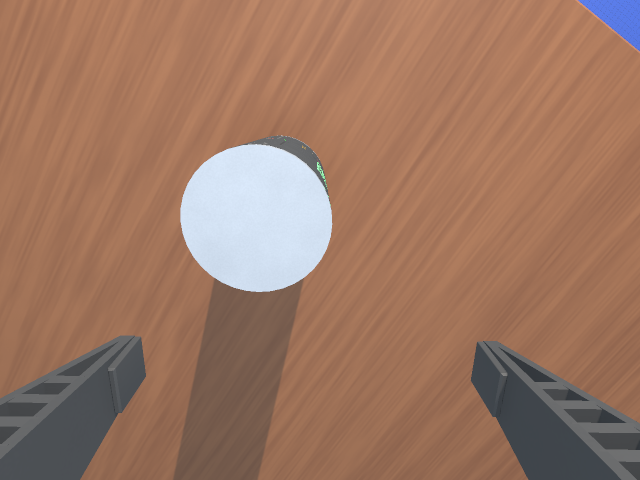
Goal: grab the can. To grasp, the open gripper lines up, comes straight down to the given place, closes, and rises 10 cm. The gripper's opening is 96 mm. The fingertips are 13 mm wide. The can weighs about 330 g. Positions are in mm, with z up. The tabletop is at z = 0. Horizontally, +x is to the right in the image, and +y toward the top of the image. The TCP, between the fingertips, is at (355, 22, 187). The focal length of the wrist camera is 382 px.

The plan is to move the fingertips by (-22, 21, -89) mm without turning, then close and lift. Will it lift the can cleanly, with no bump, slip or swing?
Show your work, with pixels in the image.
Open fingertips: (169, 215) and (363, 219)
Their height above the table: 99 mm
Way in: clear.
The fingers overlap it by 23 mm from their tips.
Width at the pads: 65 mm
Once gripped, the pads press on it head-on.
Weight: about 330 g
Center of mass: (271, 196), 4 mm horizontally from the middle of where it's gripped
The pads can hold that.
Answer: Yes

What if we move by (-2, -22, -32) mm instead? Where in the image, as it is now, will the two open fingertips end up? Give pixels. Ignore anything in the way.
(182, 358) and (429, 361)

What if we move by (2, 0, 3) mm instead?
(146, 361) and (482, 365)
